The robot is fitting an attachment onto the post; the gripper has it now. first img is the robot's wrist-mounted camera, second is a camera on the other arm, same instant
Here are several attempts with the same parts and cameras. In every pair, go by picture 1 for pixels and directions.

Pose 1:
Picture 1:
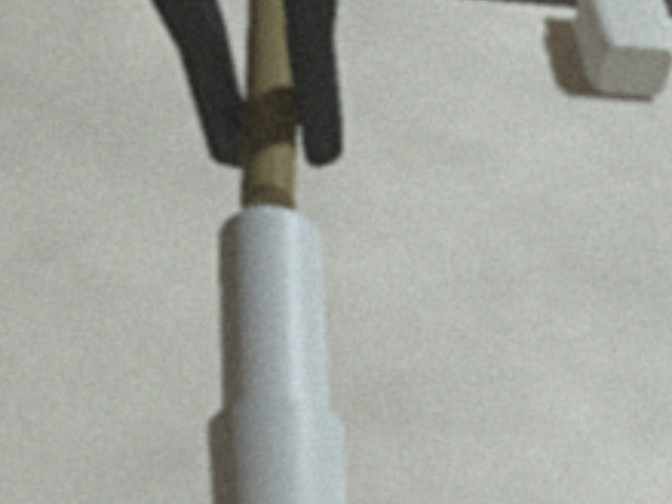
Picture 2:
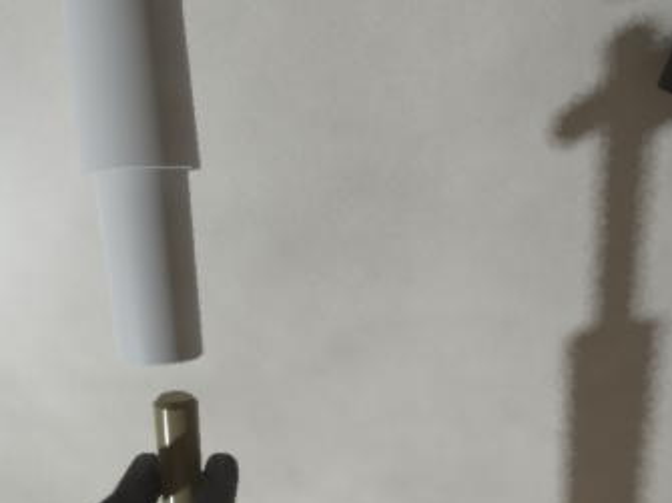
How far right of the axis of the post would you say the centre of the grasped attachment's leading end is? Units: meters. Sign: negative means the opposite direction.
0.000
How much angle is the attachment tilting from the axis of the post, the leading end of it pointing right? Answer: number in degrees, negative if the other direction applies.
-3.3
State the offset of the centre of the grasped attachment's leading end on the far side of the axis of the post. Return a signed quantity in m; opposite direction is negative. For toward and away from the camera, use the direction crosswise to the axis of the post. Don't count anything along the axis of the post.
-0.004
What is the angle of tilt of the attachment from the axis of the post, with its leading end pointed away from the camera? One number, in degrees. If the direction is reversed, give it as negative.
-4.7

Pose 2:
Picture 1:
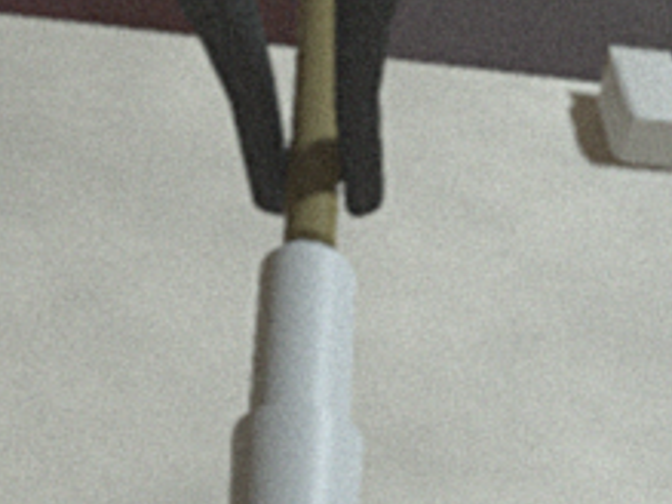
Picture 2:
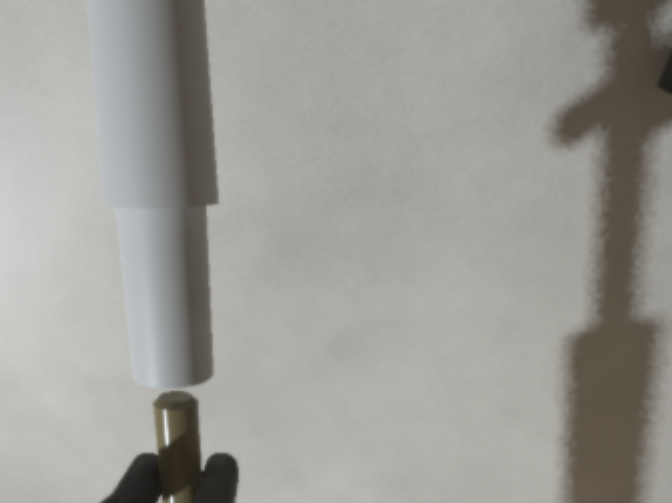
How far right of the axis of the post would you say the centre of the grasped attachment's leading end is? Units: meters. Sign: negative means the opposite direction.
0.000
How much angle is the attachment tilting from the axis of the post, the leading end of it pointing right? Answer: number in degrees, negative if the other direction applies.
0.0
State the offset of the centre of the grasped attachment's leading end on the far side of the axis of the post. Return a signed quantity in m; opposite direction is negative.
0.000
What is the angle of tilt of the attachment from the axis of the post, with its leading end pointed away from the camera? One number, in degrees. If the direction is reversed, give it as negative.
0.0

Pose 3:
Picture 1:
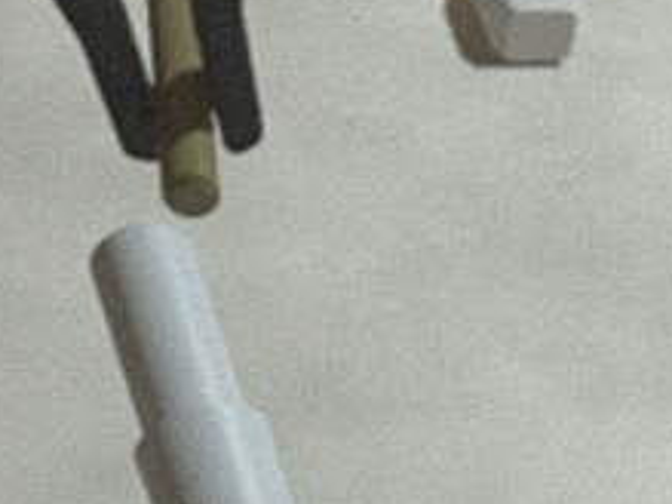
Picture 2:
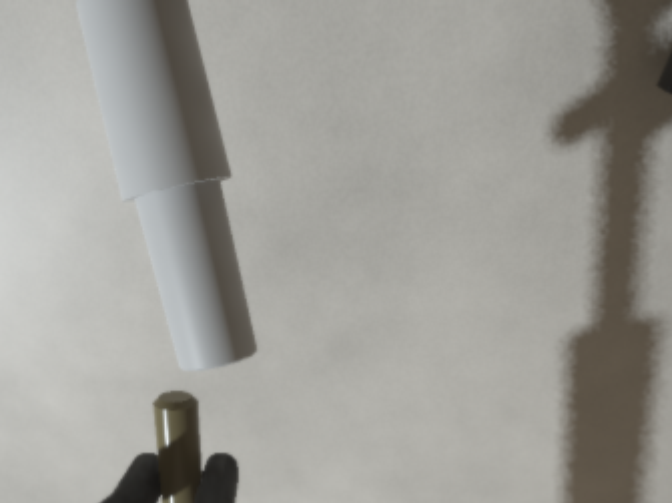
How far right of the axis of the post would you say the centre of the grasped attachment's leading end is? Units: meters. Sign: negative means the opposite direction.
-0.006
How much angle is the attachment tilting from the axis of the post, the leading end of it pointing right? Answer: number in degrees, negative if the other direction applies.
-12.7
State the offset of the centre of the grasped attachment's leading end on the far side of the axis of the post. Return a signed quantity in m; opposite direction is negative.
0.003
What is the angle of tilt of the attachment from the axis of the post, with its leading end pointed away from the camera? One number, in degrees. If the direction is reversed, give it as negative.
-3.0

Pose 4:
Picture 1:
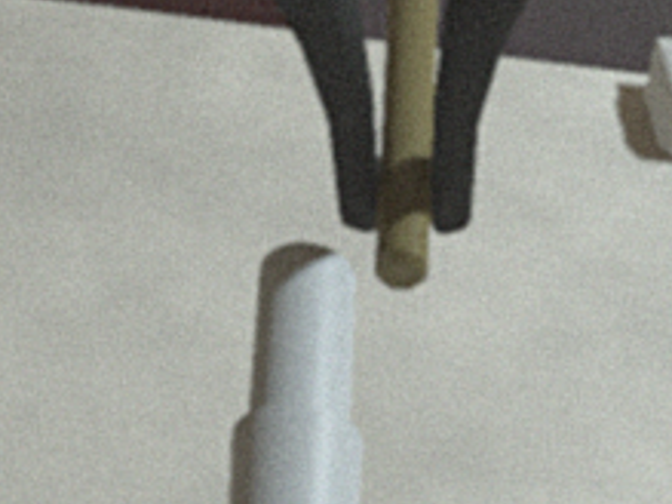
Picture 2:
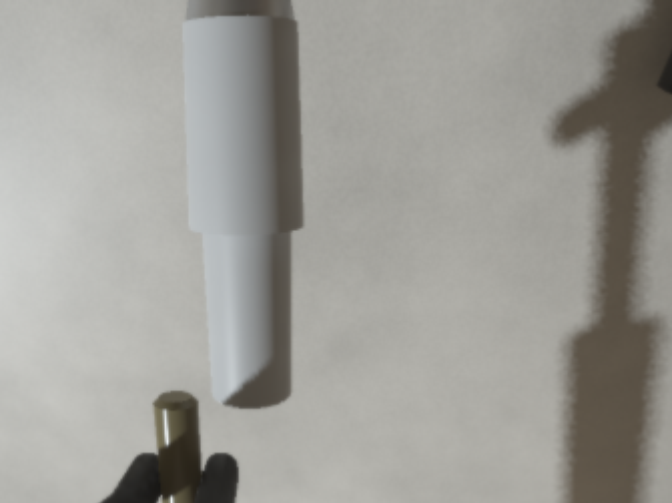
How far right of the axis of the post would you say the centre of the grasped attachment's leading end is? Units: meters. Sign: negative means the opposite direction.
-0.011
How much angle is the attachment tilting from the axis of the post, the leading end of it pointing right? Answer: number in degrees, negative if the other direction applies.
-0.7
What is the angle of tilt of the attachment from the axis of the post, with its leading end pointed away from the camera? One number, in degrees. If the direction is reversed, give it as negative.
1.2

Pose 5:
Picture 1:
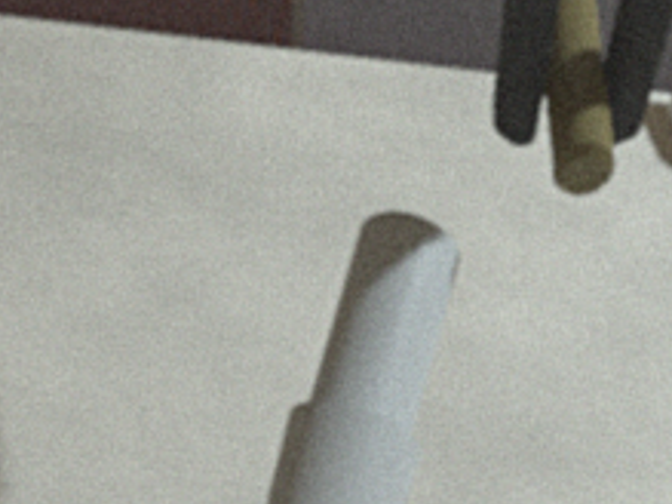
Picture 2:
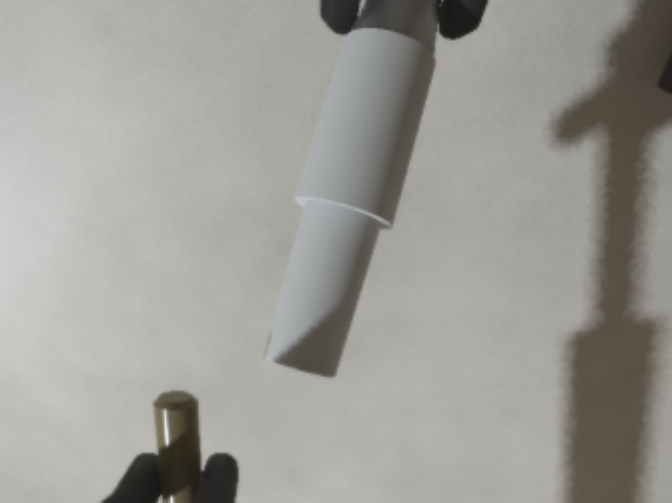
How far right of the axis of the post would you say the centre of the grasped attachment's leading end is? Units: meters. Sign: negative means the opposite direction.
-0.019
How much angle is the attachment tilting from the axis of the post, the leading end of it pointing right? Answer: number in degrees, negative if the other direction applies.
17.5
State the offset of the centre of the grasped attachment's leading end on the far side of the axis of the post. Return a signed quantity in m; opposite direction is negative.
0.004
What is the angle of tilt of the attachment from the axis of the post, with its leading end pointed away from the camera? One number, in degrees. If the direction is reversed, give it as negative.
-10.8

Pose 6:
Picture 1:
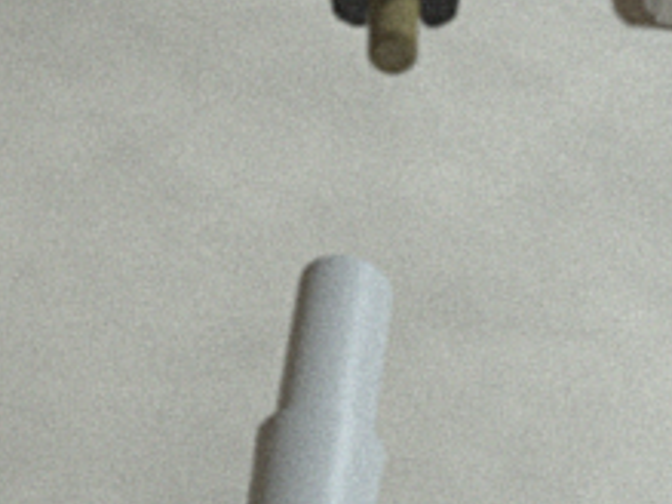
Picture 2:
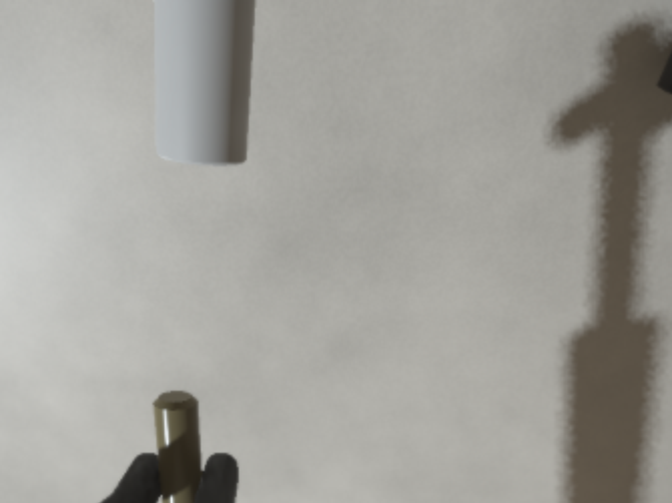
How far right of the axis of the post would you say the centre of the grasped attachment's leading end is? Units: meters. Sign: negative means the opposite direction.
-0.005
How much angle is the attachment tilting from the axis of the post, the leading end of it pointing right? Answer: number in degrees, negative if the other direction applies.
5.2
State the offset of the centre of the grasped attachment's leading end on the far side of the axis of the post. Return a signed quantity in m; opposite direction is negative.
0.004
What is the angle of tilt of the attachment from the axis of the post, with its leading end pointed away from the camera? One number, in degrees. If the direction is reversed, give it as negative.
6.2
